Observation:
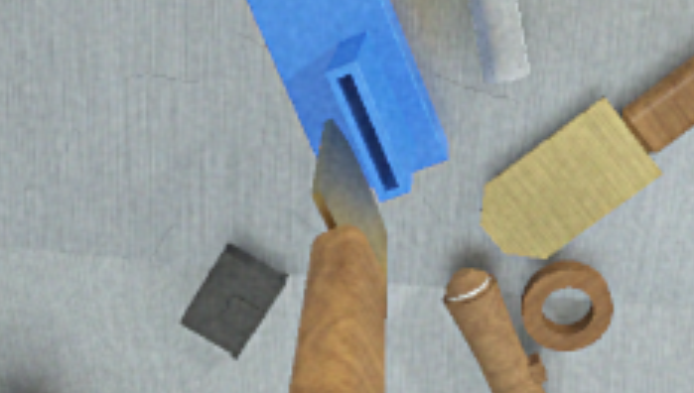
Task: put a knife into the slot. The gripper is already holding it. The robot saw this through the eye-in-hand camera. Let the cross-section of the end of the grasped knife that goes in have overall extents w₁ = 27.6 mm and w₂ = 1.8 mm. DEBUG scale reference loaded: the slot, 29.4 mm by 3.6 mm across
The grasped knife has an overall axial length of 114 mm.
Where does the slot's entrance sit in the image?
(368,133)
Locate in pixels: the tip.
(357,164)
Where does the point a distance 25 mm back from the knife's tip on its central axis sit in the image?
(353,208)
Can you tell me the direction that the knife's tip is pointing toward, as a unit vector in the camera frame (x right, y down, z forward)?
[-0.01, -0.36, 0.93]
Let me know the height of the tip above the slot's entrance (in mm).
18.3
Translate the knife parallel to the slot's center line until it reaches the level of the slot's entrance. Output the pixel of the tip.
(364,137)
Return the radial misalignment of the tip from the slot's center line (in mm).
1.3
